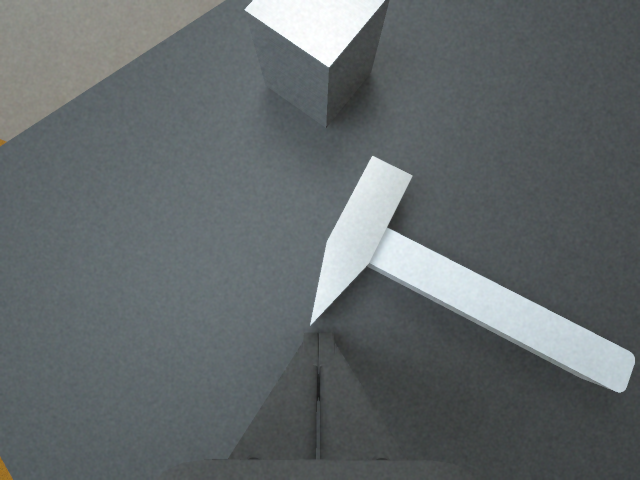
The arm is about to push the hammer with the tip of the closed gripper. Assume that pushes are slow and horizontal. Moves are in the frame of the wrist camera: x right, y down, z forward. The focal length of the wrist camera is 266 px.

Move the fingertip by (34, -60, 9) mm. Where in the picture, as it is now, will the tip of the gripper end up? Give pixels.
(369, 252)

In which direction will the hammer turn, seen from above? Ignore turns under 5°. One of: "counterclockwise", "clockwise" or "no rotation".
no rotation

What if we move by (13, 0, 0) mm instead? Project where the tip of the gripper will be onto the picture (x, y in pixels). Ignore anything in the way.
(339, 347)

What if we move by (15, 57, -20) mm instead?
(344, 463)
